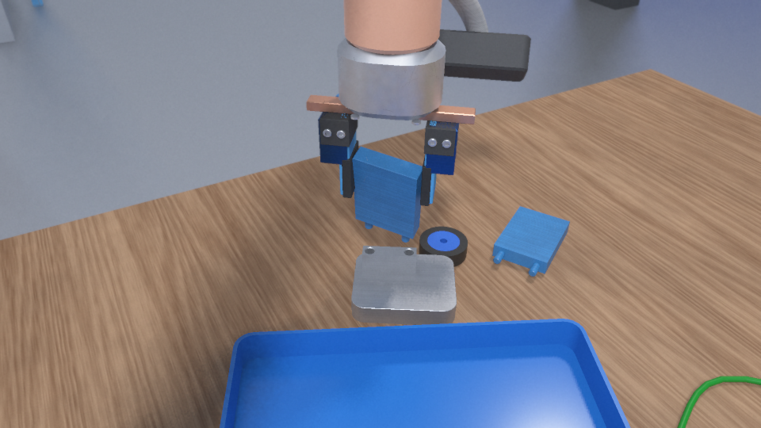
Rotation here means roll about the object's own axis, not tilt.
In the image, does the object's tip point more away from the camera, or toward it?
away
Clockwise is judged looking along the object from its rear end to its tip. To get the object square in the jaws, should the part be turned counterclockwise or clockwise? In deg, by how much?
counterclockwise, 15 deg
